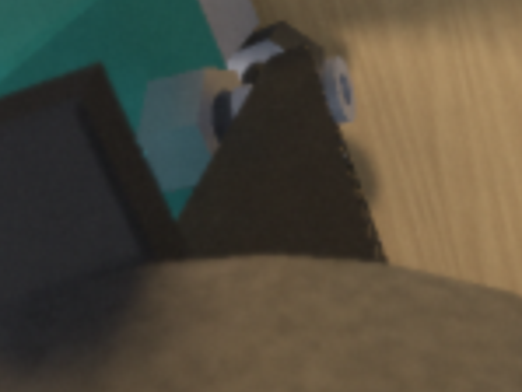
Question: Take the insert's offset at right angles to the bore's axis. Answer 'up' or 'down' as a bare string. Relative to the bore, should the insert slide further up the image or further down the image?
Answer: down

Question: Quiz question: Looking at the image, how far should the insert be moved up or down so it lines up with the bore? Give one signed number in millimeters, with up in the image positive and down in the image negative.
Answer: -2 mm

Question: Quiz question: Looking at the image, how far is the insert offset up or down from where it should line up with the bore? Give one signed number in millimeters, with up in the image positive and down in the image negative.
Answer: +2 mm

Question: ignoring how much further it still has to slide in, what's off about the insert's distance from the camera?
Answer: it's too far

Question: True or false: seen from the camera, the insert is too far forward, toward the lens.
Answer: False

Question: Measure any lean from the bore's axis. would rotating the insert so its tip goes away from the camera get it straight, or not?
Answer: yes
